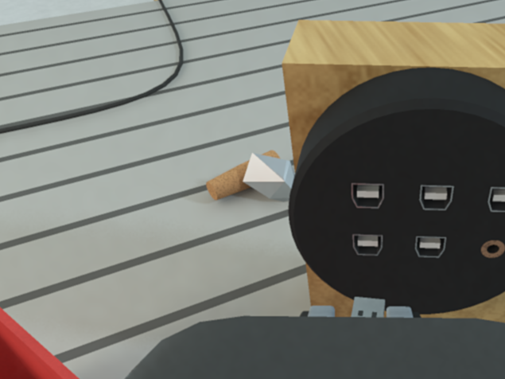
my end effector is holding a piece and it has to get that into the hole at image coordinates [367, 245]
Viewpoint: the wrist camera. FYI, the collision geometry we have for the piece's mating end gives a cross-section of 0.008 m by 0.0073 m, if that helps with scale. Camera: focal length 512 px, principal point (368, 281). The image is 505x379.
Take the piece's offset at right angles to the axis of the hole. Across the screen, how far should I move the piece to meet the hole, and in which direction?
2 mm to the left

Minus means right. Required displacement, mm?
2 mm

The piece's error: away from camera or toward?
Toward the camera.
